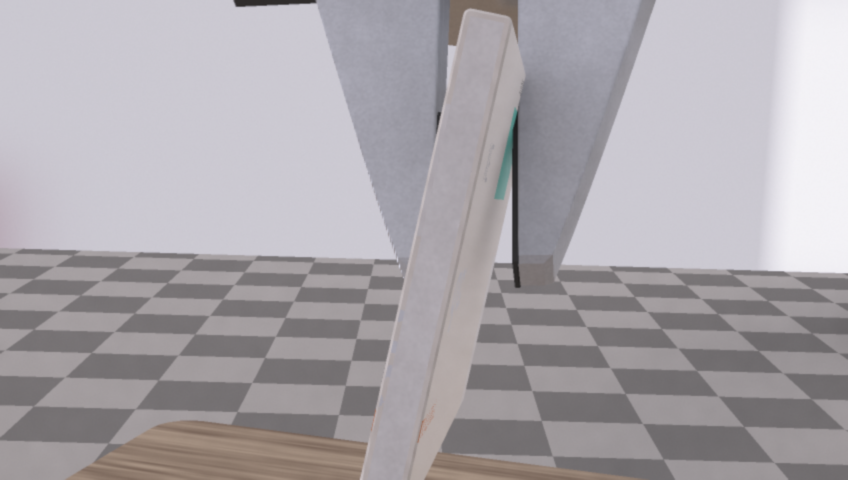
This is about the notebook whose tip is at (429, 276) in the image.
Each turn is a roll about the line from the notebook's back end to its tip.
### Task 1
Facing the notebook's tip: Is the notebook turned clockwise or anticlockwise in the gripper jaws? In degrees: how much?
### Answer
clockwise, 14°
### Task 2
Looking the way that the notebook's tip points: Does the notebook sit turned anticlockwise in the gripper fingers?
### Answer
yes
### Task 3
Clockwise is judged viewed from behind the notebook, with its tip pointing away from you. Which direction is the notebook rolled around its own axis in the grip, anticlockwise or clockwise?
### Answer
anticlockwise
